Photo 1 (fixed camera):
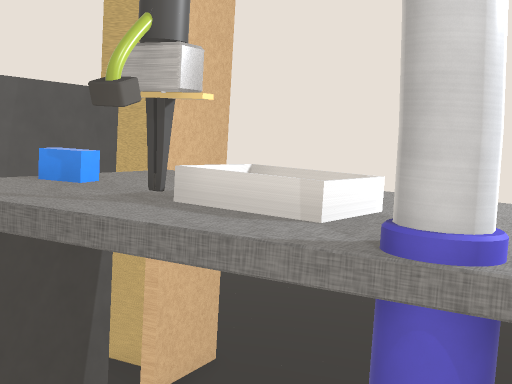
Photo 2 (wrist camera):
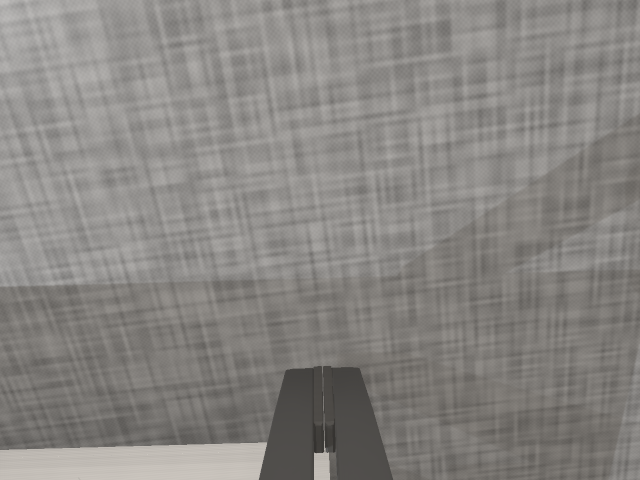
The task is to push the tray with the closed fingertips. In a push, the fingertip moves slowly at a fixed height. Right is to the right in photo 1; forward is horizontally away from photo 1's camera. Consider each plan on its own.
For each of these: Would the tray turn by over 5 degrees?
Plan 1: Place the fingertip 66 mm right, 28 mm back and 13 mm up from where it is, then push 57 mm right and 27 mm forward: Yes.
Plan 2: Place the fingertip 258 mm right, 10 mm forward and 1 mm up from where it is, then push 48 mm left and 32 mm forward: Yes.
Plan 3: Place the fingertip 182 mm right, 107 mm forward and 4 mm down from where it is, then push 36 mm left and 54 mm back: No.
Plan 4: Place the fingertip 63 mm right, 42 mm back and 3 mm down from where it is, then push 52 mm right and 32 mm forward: Yes.
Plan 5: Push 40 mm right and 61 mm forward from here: Yes.
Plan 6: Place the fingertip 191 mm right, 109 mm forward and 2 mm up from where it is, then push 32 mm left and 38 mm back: No.
